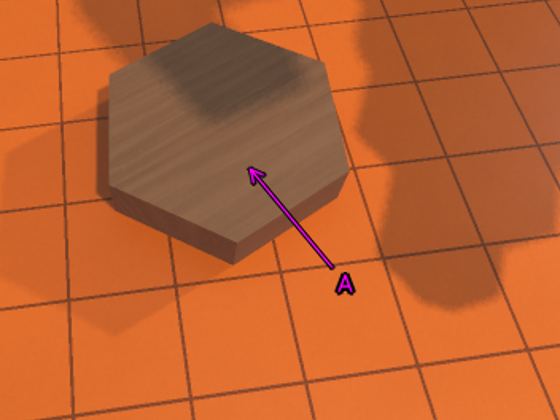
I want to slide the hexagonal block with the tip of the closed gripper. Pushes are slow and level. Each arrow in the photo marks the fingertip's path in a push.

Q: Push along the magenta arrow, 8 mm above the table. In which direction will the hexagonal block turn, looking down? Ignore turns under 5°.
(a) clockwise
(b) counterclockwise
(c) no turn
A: c
